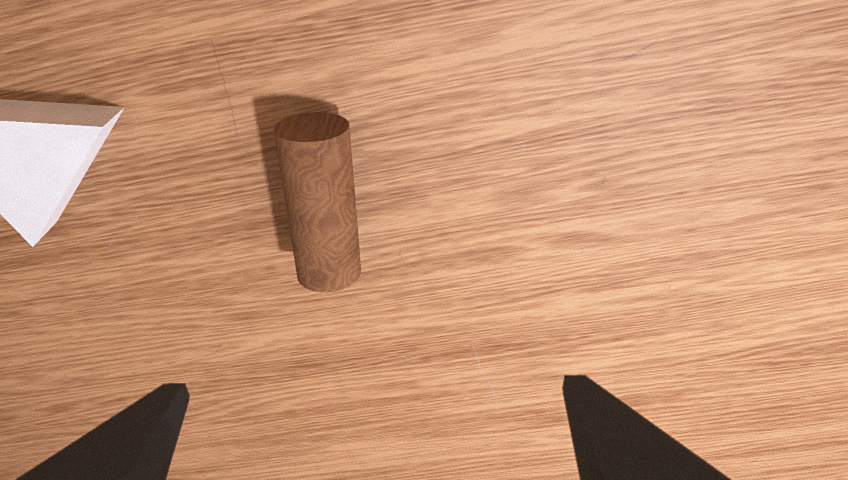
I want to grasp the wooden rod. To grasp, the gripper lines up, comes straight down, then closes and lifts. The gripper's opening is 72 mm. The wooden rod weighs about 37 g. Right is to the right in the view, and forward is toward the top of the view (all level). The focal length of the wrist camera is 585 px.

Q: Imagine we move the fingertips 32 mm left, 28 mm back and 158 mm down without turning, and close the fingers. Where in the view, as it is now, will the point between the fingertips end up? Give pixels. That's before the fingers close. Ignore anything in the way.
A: (327, 154)

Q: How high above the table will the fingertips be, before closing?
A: 15 mm

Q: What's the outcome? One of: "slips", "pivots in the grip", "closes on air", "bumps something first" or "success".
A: success

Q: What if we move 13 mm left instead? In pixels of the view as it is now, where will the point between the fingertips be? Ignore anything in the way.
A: (309, 385)

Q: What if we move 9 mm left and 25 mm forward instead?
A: (314, 284)

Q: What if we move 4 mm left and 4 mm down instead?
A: (358, 368)
